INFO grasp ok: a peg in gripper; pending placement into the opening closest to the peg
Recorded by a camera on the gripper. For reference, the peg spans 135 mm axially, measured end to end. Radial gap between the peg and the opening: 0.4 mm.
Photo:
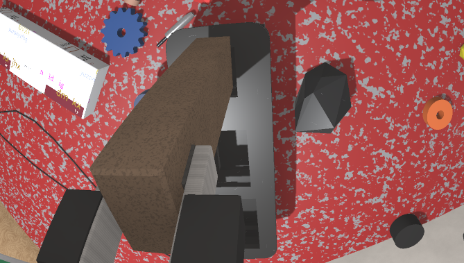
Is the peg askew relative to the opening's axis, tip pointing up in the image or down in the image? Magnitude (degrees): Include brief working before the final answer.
Tip at (215, 62)
50 mm back along its center line: (199, 92)
If it were straight, that would be at (197, 76)
The difference has a component of 16.6 px down in the image
At about 1.87 px/mm, that's 16.6 / 1.87 = 8.9 mm
Its back end leans asin(8.9 / 50) = 10° that way, so its tip points up in the image
Answer: up, 10°
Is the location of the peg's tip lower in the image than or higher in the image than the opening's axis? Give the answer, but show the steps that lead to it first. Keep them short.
Tip at (215, 62), opening at (220, 73)
Gap along the axis ≈ 12.3 mm
Pushed straight in, it lands at (218, 60)
Its miss has a component of 13.6 px up in the image
Scale that way ≈ 1.34 px/mm
Offset = 13.6 / 1.34 = 10.1 mm
Answer: higher
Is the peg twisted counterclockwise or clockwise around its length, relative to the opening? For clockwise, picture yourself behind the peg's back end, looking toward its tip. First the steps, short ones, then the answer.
Across its tip, its midline runs from (201, 63) to (229, 62)
Matched to the opening, that would run from (201, 63) to (229, 61)
So it's rolled about 2° clockwise
Answer: clockwise
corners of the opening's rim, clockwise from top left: (202, 49), (234, 47), (237, 97), (207, 99)
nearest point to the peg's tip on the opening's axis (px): (217, 76)
